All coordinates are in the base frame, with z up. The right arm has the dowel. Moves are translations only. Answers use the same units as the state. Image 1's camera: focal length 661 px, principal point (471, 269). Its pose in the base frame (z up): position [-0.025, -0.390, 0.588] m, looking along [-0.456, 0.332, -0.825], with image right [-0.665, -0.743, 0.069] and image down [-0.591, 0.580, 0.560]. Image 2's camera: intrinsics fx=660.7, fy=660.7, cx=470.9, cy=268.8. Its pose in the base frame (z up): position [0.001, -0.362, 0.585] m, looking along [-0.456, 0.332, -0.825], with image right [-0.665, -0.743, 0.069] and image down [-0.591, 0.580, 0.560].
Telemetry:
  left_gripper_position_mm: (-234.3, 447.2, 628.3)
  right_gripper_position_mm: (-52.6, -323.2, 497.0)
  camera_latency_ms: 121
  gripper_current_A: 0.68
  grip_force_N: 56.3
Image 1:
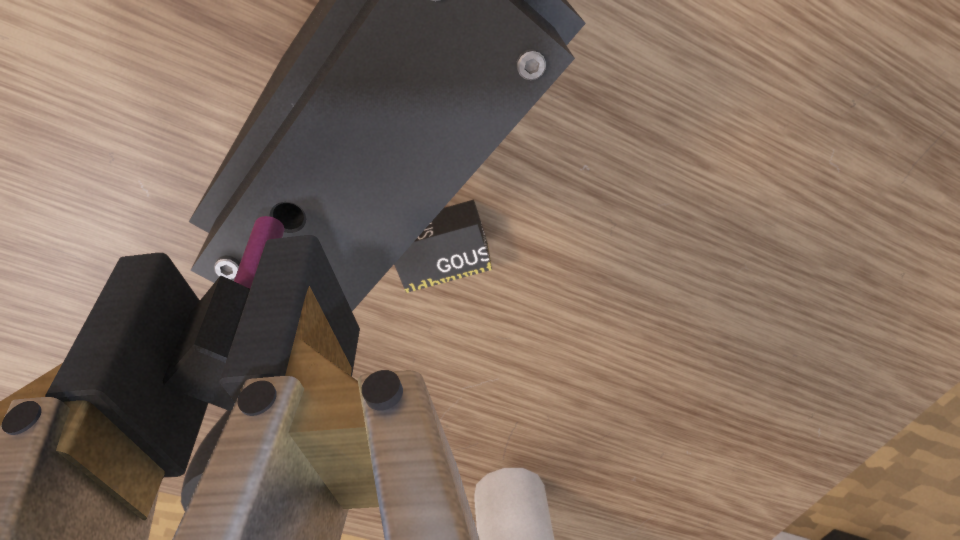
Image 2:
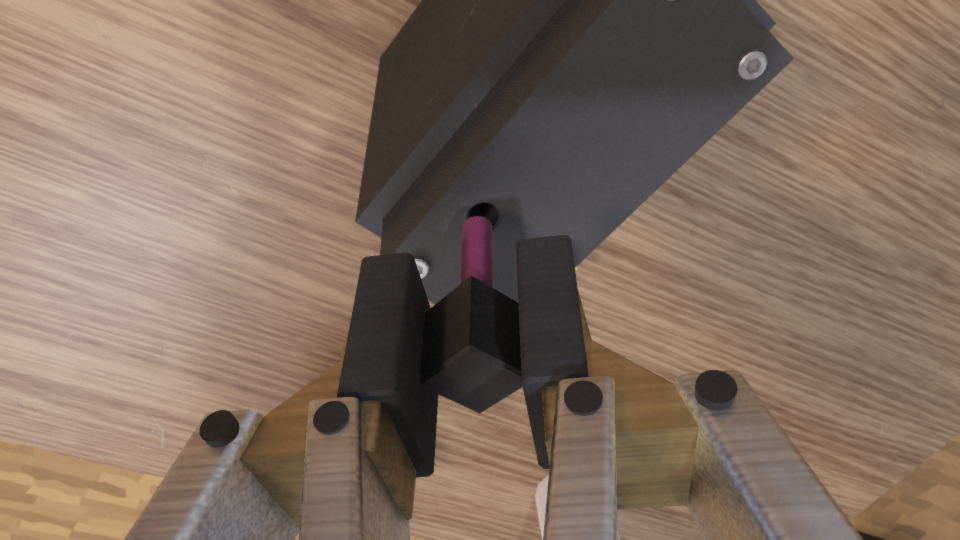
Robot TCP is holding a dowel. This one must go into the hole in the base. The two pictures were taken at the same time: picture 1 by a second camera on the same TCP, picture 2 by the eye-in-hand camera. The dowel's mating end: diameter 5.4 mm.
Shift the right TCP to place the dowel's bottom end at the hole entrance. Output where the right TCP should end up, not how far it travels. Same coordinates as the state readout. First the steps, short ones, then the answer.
Now at (-52.6, -323.2, 497.0)
Move by (-2.9, 0.1, -7.3)
x: -52.6 - 2.9 = -55.5
y: -323.2 + 0.1 = -323.1
z: 497.0 - 7.3 = 489.7
Answer: (-55.5, -323.1, 489.7)
